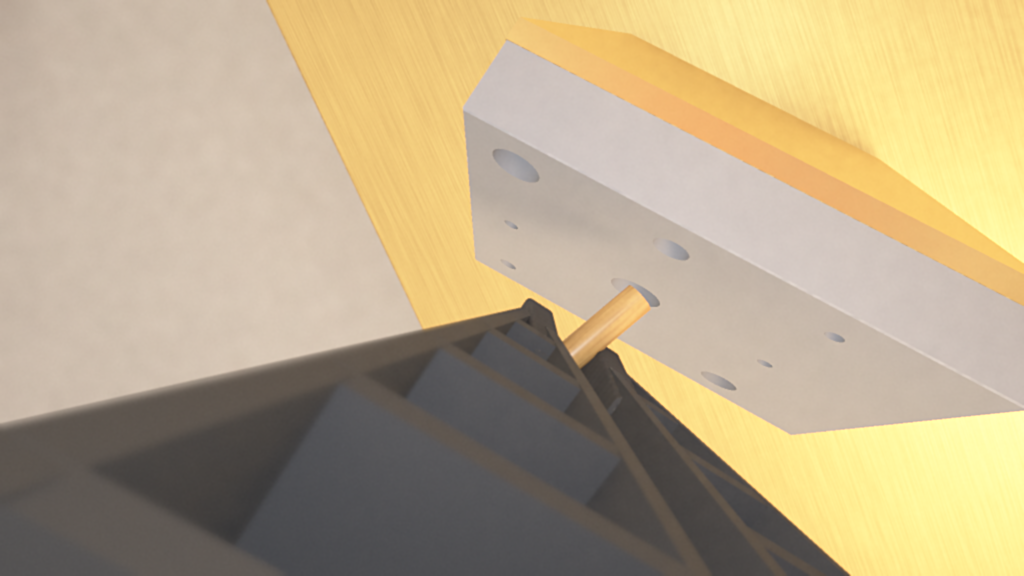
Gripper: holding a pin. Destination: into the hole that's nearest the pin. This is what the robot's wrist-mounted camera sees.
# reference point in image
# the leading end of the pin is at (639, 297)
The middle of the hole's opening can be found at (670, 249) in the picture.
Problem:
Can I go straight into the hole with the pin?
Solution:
No. Swing the pin's rear end 21.1° to the right and 6.2° nearer to the camera, pivoting on its tip. Shift the pin 0.8 mm to the right and 2.4 mm nearer to the camera. Then push it straight in.
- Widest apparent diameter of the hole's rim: 40 px
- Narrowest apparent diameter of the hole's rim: 15 px
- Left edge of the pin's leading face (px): (628, 285)
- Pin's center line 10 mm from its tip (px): (597, 333)
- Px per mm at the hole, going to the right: 5.7
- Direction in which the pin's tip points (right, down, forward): [0.77, -0.64, 0.05]
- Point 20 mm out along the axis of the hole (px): (619, 345)
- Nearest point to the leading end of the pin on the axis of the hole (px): (645, 295)
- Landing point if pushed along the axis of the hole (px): (664, 251)
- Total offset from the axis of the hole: 2.6 mm
